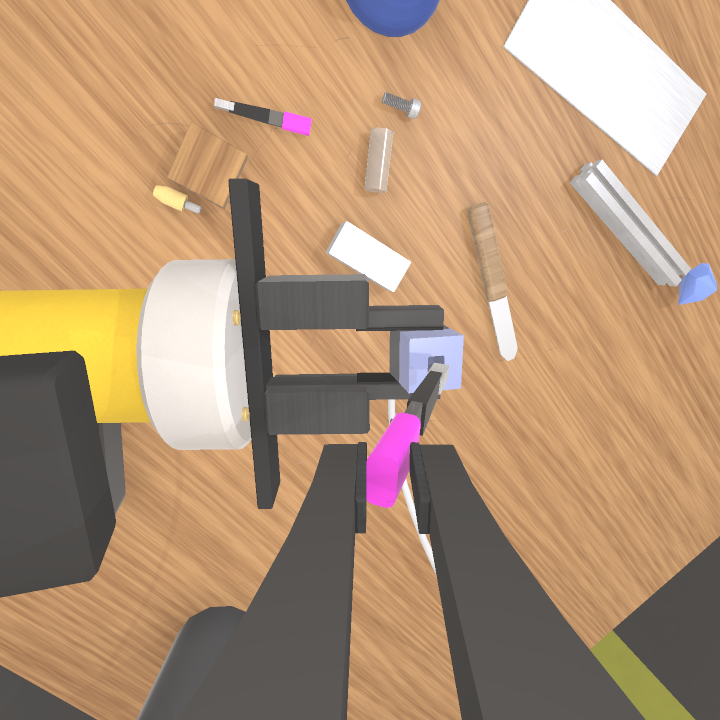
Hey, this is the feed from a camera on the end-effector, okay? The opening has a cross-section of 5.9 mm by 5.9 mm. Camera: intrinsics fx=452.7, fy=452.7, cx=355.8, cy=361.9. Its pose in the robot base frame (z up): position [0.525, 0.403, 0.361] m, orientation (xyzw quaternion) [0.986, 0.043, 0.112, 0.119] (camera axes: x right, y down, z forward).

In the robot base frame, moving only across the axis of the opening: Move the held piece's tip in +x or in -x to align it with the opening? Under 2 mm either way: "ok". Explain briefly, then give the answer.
Move right ≈ 1.3 mm, along [0.99, 0.12, 0.00]
Move down in the image ≈ 0.0 mm, along [0.12, -0.99, -0.04]
x: 1.3 × 0.99 + 0.0 × 0.12 = 1.3 mm
Final answer: ok
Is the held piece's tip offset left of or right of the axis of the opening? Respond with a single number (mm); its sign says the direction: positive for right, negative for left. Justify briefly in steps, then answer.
Tip at (440, 371), opening at (436, 364)
Gap along the axis ≈ 7.2 mm
Pushed straight in, it lands at (432, 364)
Its miss has a component of 3.5 px left
Scale that way ≈ 2.81 px/mm
Offset = 3.5 / 2.81 = 1.2 mm
Final answer: -1.2
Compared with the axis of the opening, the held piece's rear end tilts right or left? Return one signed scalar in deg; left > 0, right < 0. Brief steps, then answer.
Tip at (440, 371)
50 mm back along its center line: (401, 442)
If it were straight, that would be at (528, 439)
The difference has a component of 111.9 px left
At about 4.24 px/mm, that's 111.9 / 4.24 = 26.4 mm
Its rear end leans asin(26.4 / 50) = 32° that way, so its tip points right
Final answer: 32
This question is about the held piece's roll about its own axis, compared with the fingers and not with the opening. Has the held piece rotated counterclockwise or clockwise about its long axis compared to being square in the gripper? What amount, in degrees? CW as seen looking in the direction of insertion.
5° clockwise
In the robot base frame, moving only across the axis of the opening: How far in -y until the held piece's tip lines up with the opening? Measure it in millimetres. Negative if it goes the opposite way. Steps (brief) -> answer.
Move right ≈ 1.3 mm, along [0.99, 0.12, 0.00]
Move down in the image ≈ 0.0 mm, along [0.12, -0.99, -0.04]
y: 1.3 × 0.12 + 0.0 × -0.99 = 0.2 mm
Final answer: -0.2
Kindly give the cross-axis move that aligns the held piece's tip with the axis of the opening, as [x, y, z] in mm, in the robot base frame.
[1.2, 0.2, 0.0]
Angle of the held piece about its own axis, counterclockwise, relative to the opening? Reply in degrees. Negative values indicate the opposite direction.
-5
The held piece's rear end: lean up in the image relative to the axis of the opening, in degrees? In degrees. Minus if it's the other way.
-2
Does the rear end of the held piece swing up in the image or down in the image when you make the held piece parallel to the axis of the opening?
up
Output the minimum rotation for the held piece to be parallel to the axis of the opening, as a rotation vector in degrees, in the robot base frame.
[-6, 31, 1]
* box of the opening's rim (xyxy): [427, 355, 444, 373]
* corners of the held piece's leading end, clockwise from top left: (433, 362), (449, 365), (447, 380), (431, 377)
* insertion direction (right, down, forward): [-0.21, -0.28, 0.94]
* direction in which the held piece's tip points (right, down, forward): [0.34, -0.30, 0.89]
